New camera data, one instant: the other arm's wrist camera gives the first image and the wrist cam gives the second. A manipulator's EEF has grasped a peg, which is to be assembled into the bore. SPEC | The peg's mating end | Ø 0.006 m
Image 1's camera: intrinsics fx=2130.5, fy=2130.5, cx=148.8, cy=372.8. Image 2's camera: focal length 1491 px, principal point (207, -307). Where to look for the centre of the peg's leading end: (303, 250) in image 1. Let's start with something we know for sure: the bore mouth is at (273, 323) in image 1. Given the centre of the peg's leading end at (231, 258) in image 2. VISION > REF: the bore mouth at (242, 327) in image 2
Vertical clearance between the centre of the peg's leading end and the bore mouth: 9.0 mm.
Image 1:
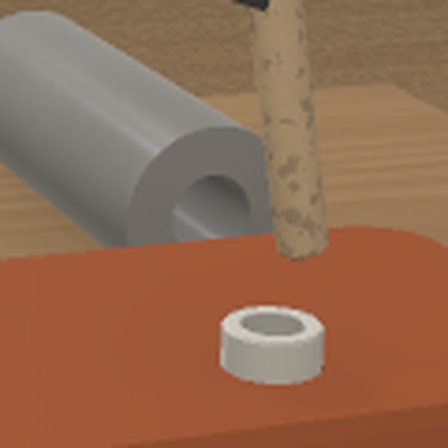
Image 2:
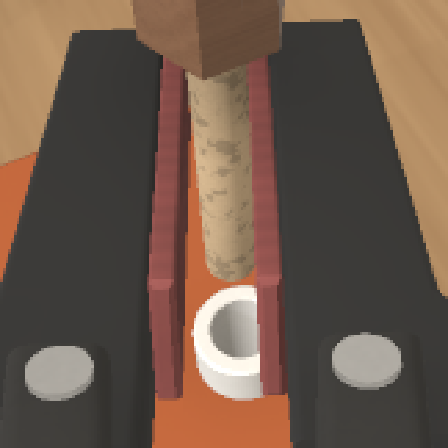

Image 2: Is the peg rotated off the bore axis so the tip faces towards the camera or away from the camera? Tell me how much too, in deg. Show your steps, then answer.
Tip at (231, 258)
30 mm back along its center line: (221, 121)
If it were straight, that would be at (204, 80)
The difference has a component of 40.2 px towards the camera
At about 7.42 px/mm, that's 40.2 / 7.42 = 5.4 mm
Its back end leans asin(5.4 / 30) = 10° that way, so its tip points away from the camera
Final answer: away, 10 deg
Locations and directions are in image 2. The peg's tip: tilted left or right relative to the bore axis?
left
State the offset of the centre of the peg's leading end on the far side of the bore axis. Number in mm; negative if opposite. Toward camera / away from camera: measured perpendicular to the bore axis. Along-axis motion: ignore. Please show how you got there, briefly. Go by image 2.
Image 2: tip at (231, 258), bore at (242, 327)
Image 1: tip at (303, 250), bore at (273, 323)
Let g be the gap along the axis, d the offset away from image 2's camera, and s the offset to the right in image 2
s ≈ 0.0 mm
In image 2 it looks 7.4 mm out along the axis: 0.56 g + 0.83 d = 7.4
In image 1 it looks 8.6 mm out along the axis: 0.93 g + 0.07 d - 0.35 s = 8.6
Solving: g = 9.0 mm, d = 2.8 mm
Final answer: 2.8
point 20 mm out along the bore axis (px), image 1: (284, 157)
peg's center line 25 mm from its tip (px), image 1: (279, 40)
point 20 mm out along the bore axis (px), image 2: (225, 218)
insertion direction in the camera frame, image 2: [0.10, 0.83, 0.54]
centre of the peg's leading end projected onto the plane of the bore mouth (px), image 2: (238, 305)
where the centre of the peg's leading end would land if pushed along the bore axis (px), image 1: (298, 323)
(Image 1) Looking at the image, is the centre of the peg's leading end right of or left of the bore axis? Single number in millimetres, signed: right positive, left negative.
2.8
